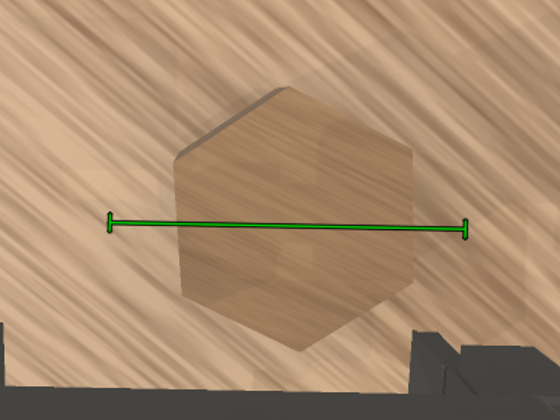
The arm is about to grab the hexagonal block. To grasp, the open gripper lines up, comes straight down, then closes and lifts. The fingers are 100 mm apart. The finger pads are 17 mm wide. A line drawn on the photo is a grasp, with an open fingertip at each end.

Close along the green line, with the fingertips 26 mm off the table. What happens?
It's held firmly, and lifts cleanly.
